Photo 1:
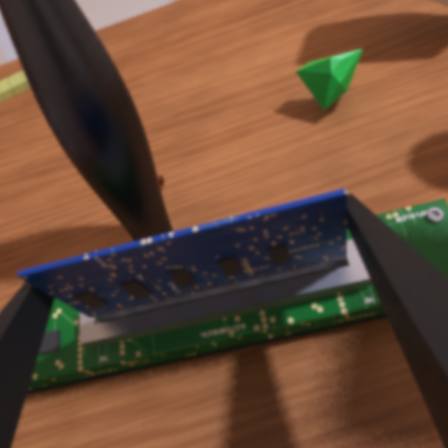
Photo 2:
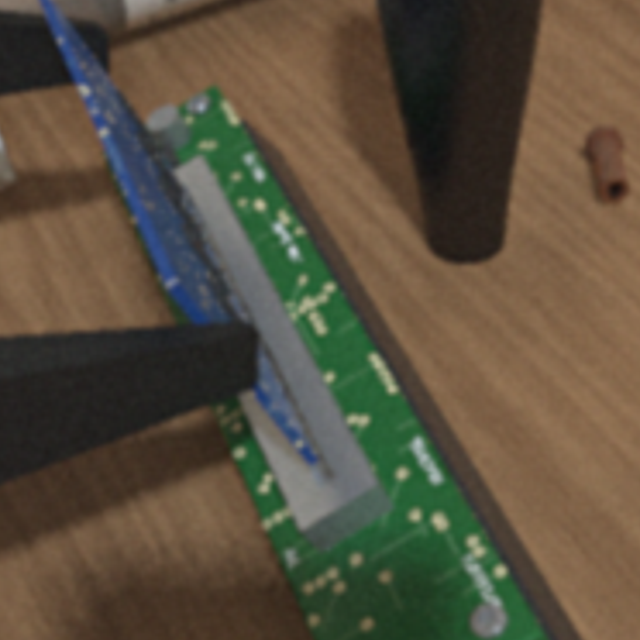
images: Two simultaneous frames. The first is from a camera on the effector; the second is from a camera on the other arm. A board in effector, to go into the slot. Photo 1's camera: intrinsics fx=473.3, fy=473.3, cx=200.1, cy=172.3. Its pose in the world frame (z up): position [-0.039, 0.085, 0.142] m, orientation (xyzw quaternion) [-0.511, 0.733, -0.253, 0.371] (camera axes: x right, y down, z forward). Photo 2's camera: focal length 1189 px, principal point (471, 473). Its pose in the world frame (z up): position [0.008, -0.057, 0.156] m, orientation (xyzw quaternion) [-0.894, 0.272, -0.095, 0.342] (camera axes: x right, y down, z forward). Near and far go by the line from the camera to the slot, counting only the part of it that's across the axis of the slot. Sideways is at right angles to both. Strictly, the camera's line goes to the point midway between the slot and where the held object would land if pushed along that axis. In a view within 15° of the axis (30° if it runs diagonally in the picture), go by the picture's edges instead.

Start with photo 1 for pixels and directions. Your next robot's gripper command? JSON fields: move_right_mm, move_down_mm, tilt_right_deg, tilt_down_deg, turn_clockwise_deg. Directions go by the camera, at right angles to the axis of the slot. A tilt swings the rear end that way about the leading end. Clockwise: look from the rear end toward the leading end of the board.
{"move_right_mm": 0.1, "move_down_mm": 0.2, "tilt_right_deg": 0, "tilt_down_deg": 0, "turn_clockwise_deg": 0}

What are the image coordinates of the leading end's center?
(213, 287)

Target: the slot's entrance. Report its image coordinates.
(216, 291)

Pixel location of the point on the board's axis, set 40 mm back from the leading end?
(174, 235)

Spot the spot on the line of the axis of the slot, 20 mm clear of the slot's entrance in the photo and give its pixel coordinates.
(200, 270)

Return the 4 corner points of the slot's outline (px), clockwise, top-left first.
(96, 315), (344, 257), (347, 266), (96, 323)

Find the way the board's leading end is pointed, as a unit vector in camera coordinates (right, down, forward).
[0.25, 0.51, 0.82]

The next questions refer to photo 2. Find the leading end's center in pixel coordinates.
(233, 299)

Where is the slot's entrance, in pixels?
(243, 316)

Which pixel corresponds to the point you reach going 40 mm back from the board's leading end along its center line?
(98, 118)

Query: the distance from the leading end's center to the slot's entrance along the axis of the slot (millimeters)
4.2 mm

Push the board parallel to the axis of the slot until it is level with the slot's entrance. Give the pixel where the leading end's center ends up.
(244, 315)

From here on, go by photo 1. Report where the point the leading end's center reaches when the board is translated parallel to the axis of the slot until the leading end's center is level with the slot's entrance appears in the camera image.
(216, 291)
